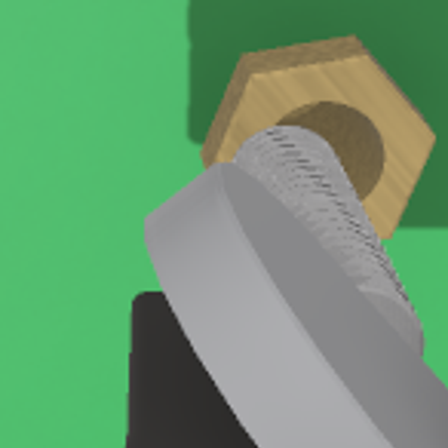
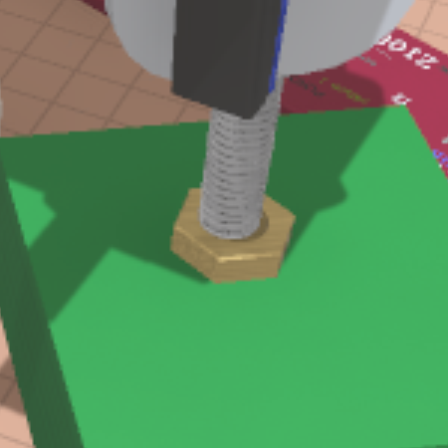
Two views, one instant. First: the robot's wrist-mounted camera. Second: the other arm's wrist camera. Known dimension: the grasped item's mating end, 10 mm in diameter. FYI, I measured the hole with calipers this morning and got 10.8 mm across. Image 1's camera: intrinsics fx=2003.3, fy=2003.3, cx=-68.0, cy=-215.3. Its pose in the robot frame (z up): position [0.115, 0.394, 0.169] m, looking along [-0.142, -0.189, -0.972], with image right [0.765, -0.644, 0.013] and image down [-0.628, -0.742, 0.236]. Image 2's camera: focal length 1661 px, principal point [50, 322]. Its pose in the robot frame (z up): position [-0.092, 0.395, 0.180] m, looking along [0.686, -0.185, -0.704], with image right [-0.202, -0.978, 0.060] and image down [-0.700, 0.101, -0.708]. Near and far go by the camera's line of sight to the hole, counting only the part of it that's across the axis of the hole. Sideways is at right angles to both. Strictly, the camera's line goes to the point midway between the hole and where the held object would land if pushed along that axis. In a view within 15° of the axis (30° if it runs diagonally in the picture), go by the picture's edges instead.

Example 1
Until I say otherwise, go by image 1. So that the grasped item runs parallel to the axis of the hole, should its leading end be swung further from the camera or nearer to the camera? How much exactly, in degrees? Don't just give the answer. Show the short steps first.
If it were straight, the grasped item would be seen about 27° from end-on
It's seen about 25° from end-on
Its rear end leans 27 - 25 = 2° nearer to the camera, so its leading end points further from the camera
=> 2 degrees nearer
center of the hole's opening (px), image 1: [322, 159]
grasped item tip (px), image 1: [283, 176]
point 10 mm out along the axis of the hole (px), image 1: [347, 210]
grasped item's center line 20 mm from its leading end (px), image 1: [328, 283]
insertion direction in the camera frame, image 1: [-0.01, -0.24, 0.97]
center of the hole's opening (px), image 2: [235, 219]
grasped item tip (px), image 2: [228, 220]
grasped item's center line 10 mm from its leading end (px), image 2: [236, 170]
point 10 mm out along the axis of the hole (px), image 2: [244, 170]
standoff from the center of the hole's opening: 2.9 mm
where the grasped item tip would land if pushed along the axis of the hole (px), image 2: [226, 234]
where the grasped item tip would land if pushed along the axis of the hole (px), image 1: [277, 162]
